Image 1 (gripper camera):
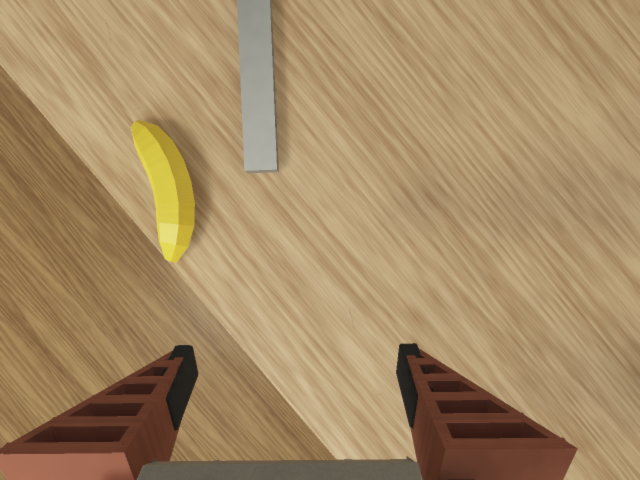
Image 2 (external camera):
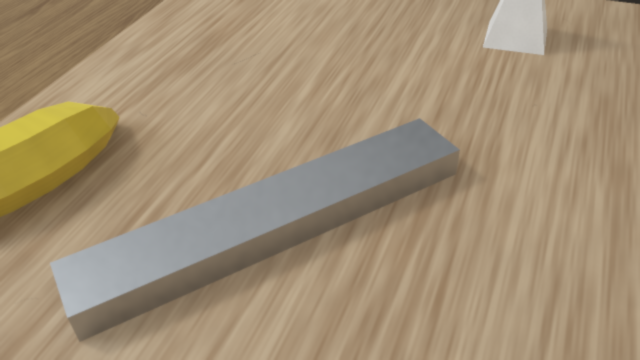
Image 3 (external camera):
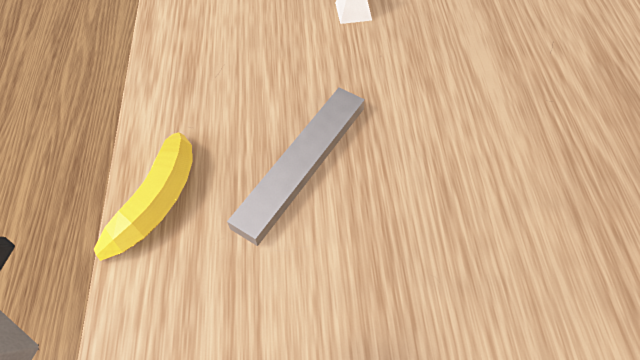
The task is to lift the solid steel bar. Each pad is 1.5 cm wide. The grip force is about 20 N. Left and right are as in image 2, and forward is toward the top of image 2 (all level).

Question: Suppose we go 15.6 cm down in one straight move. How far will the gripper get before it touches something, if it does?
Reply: About 15.0 cm
